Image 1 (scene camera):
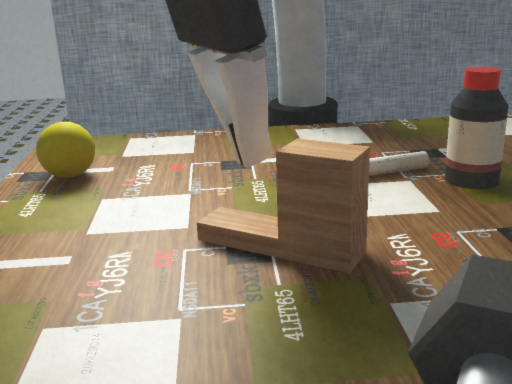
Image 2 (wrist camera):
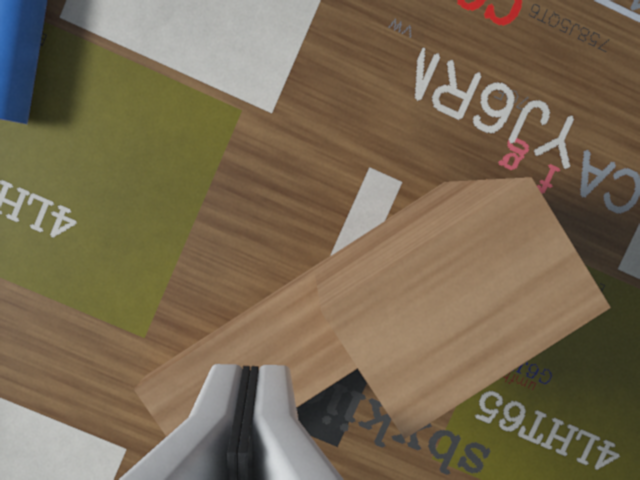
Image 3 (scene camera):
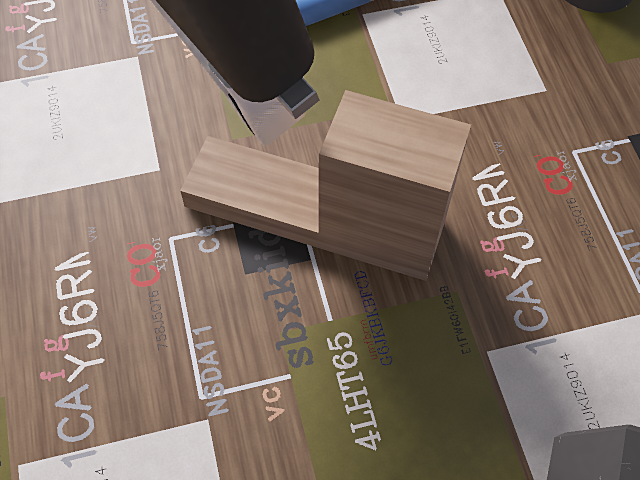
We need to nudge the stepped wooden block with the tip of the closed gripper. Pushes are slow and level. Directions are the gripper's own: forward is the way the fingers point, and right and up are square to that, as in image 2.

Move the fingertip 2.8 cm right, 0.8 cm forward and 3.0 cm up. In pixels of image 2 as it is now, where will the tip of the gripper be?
(376, 273)

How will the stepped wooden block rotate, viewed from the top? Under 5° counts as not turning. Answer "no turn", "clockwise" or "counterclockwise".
clockwise

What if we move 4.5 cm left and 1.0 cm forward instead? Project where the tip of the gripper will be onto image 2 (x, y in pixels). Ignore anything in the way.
(66, 377)
